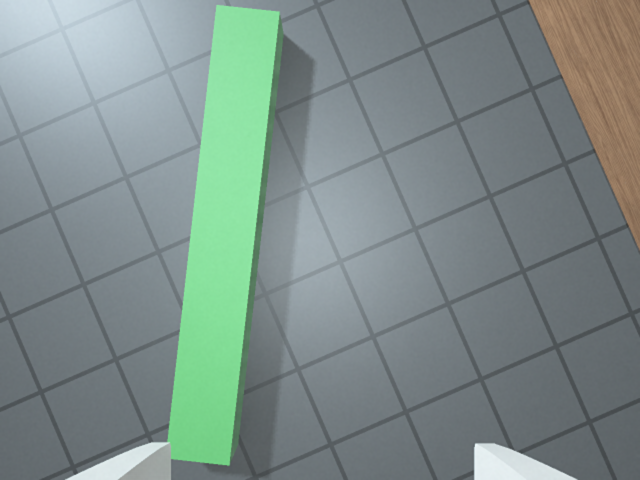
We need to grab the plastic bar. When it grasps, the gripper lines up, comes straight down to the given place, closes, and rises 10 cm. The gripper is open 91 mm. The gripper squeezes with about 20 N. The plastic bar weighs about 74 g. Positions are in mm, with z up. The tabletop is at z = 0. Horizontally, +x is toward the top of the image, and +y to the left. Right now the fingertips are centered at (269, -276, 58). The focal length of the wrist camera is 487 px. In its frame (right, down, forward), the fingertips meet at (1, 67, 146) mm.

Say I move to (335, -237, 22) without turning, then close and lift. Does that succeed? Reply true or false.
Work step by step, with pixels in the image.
Open fingertips: (99, 241) and (340, 242)
Their height above the table: 22 mm
Way in: clear.
Between the pads: nothing. They close 2 mm short of it.
Answer: false
